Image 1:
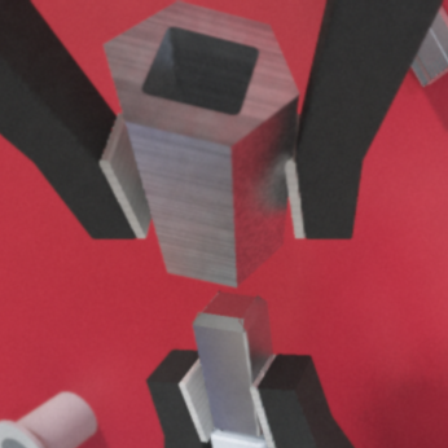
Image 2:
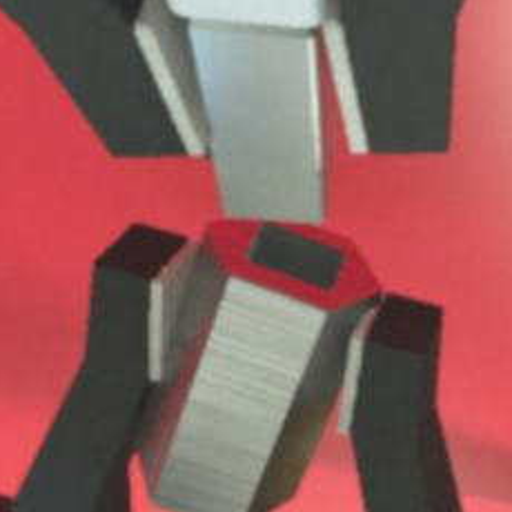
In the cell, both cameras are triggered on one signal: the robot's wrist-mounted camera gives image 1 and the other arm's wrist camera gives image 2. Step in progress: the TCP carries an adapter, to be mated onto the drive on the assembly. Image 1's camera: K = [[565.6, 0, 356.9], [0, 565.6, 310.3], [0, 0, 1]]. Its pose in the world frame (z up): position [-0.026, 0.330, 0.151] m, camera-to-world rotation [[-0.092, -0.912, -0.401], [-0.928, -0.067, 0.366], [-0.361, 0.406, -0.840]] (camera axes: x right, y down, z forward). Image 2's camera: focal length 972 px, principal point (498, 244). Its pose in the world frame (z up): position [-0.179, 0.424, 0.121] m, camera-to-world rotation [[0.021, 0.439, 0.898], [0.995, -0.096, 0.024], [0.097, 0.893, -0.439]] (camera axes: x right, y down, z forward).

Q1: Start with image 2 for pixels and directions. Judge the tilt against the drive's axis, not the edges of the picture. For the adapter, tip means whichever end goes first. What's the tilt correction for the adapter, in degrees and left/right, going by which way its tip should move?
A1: 22.8° left
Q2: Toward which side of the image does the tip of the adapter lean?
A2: Right
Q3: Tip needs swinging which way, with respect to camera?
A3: Toward the camera.
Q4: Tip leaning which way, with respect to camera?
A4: Away from the camera.
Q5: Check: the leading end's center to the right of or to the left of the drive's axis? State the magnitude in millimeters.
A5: 1.1 mm right
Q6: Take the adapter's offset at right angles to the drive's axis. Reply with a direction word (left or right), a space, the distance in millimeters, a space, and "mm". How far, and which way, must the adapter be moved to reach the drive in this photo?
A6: left 1.1 mm
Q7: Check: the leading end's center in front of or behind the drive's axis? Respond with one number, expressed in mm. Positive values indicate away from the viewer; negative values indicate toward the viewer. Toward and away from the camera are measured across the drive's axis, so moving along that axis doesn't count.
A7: 1.1
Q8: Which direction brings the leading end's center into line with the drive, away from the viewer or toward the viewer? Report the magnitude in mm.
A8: 1.1 mm toward
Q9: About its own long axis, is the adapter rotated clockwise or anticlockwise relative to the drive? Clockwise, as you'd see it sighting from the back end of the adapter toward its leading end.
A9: anticlockwise
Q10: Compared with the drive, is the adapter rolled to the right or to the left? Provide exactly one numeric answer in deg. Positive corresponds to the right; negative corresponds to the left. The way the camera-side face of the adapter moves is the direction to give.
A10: -8.3
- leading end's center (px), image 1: (217, 231)
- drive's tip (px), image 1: (229, 304)
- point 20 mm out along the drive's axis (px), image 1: (216, 220)
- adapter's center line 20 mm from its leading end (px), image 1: (212, 169)
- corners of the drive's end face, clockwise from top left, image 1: (218, 289), (261, 295), (242, 321), (196, 314)
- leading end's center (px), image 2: (297, 255)
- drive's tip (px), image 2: (282, 189)
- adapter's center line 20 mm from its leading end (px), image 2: (255, 364)
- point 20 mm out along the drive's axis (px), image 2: (291, 274)
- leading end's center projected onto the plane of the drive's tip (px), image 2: (290, 182)
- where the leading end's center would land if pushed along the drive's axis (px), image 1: (228, 300)
